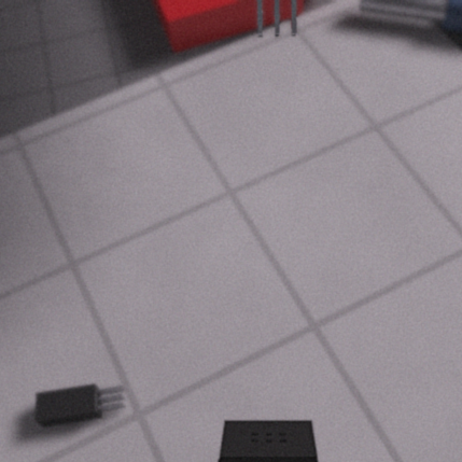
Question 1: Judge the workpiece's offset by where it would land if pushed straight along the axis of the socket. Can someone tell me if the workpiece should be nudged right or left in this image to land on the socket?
It should be nudged left.
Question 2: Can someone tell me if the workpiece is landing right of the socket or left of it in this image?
It's landing right of it.
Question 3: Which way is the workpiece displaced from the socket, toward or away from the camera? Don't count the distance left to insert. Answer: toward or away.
toward
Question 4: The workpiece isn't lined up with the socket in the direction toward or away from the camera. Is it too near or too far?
Too near
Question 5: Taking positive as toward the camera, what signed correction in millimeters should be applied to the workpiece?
-1.1 mm
